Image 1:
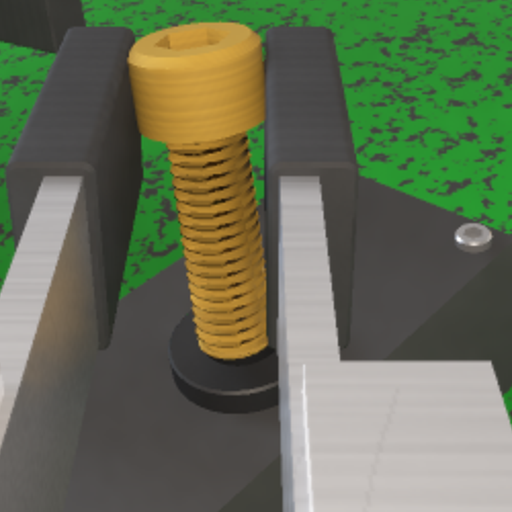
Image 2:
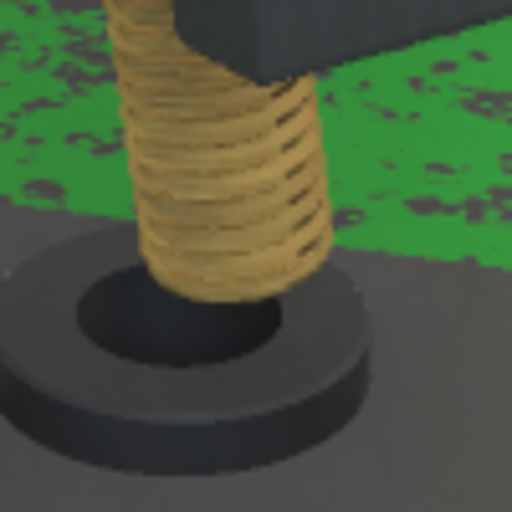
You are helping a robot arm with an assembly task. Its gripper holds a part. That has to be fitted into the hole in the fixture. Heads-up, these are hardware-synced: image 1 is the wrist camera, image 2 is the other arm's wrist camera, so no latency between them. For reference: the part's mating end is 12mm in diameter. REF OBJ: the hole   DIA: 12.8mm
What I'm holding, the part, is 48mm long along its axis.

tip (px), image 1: (236, 337)
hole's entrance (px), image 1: (242, 336)
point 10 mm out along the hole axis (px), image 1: (233, 287)
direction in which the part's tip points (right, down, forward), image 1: [0.12, 0.94, 0.32]
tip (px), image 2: (238, 251)
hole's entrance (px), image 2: (179, 312)
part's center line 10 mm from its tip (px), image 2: (220, 115)
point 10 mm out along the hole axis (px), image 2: (180, 170)
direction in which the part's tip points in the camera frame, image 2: [0.10, 0.84, 0.54]
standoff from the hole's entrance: 0.0034 m
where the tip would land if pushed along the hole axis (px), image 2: (238, 299)
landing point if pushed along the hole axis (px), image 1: (238, 354)
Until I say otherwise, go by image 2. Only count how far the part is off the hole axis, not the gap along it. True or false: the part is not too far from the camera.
False
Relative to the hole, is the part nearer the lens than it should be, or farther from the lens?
Farther
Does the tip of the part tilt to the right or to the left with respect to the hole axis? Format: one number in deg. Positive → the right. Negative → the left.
+7
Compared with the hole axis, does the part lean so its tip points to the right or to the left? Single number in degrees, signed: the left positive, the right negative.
-7
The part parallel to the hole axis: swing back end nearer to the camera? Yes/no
no
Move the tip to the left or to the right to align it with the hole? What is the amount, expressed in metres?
0.0036 m left
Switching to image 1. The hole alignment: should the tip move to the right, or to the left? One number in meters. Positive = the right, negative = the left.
+0.0010
